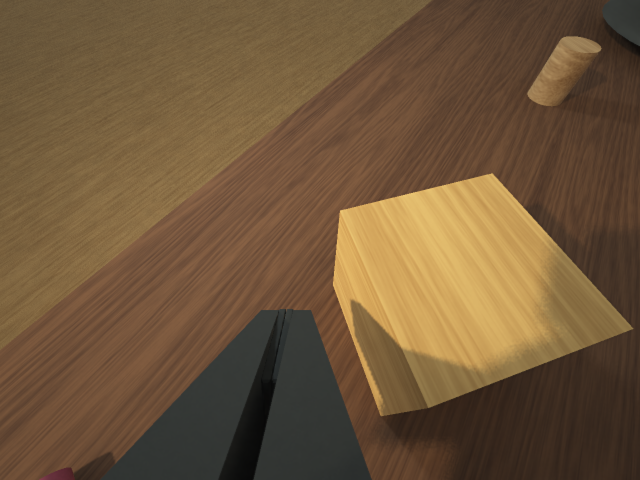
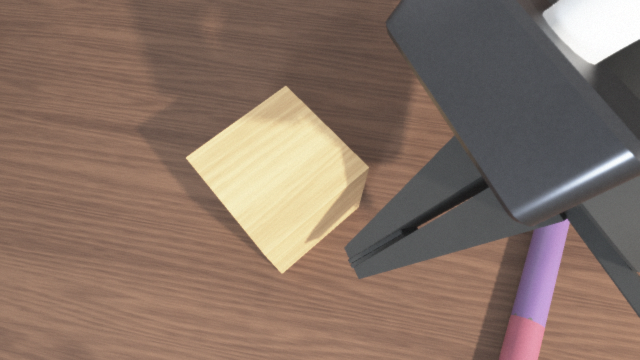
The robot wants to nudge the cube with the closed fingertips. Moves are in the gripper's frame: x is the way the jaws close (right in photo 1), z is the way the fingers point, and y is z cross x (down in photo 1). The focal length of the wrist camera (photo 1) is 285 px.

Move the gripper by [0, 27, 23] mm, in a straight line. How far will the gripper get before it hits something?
All the way

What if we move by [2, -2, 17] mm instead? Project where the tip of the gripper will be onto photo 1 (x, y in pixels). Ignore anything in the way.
[297, 299]

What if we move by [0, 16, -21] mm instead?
[280, 436]

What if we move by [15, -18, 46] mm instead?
[330, 237]

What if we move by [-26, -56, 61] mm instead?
[241, 150]
